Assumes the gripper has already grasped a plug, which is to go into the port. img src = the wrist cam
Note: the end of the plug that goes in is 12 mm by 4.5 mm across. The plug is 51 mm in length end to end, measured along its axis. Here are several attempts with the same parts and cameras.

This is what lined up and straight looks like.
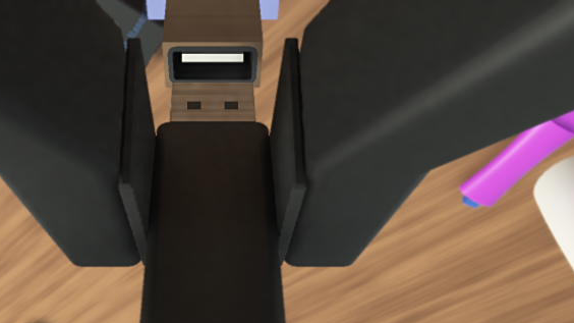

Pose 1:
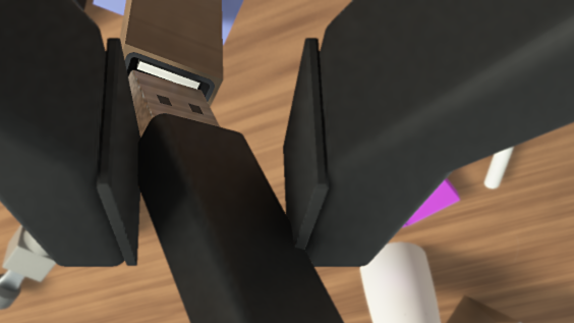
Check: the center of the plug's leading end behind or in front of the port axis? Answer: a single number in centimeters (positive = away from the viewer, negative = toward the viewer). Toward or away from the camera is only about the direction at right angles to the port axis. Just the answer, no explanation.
-0.1

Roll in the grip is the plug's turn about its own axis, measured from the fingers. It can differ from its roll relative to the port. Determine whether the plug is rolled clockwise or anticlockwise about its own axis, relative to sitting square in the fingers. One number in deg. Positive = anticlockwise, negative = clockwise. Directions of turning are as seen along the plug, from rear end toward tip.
-32

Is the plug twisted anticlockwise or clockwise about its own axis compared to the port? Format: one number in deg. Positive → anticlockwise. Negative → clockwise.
-8
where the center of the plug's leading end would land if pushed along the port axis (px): (162, 75)

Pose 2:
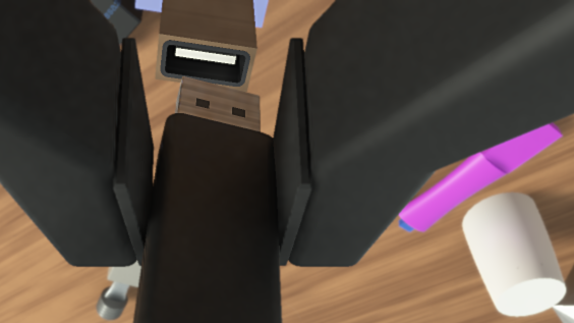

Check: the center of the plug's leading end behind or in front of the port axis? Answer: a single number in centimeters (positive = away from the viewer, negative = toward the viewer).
0.0

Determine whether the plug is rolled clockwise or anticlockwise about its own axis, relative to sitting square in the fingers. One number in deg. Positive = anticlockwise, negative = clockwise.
-14

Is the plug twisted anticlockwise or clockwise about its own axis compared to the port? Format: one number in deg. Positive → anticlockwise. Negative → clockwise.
-5
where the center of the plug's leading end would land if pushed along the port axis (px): (217, 63)

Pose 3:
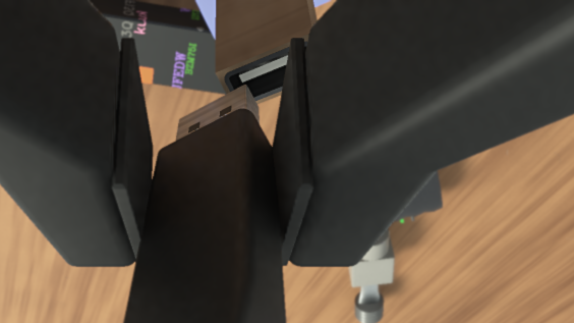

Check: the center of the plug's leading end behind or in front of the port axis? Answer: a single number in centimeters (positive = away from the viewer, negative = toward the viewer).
0.4

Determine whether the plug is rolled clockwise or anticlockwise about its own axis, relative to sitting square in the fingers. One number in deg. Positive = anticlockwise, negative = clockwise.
30

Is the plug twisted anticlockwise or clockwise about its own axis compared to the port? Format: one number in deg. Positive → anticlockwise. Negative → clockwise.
5
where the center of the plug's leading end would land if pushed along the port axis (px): (218, 98)

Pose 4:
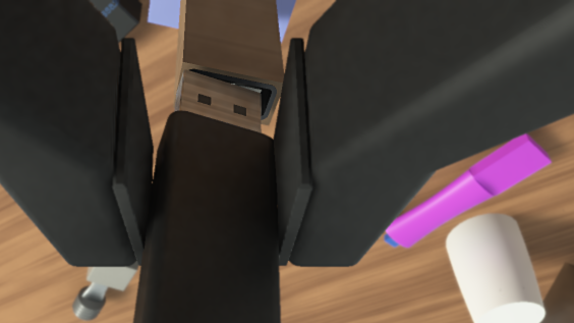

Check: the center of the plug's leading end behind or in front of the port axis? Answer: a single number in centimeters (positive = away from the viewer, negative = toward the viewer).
-0.1

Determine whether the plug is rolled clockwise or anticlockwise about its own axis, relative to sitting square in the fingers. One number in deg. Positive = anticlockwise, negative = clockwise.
-18

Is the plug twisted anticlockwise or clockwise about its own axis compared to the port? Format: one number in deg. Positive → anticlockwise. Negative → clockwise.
-5
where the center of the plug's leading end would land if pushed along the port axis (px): (218, 91)

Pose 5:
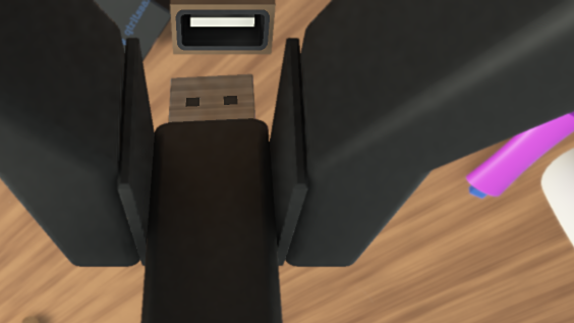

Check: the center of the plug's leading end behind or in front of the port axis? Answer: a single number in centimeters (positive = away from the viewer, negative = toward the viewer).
0.4

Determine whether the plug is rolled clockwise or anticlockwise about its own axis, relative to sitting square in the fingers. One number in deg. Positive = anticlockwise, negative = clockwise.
3

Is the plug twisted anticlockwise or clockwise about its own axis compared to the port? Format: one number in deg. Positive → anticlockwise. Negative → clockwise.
3
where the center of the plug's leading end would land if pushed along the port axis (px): (212, 54)

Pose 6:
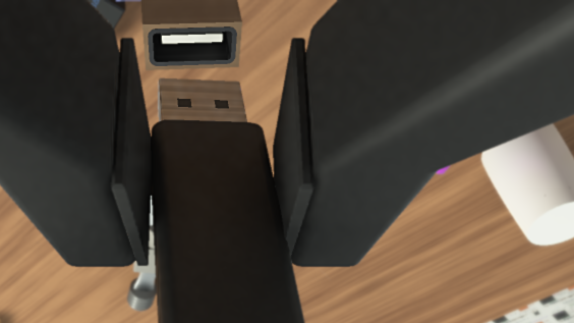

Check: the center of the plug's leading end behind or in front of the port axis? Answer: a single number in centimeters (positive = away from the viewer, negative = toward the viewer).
0.0

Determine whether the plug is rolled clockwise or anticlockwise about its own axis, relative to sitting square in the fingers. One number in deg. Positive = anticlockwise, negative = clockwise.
-7

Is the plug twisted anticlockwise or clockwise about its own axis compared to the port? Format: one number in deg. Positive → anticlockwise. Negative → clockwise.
-5
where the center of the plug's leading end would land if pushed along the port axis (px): (192, 47)

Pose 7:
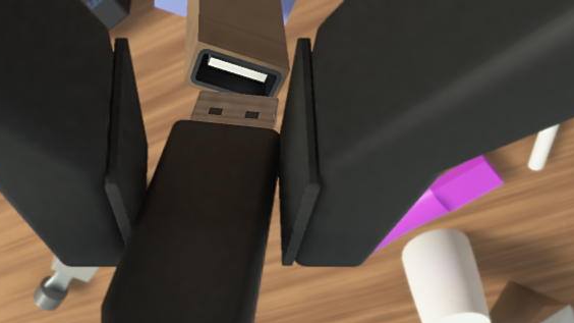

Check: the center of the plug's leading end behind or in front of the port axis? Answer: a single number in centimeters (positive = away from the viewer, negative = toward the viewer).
0.0

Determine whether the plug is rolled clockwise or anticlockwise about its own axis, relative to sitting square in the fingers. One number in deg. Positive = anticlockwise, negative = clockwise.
0

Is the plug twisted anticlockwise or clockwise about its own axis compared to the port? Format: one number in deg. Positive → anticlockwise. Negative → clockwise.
19
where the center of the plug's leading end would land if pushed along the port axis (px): (237, 76)
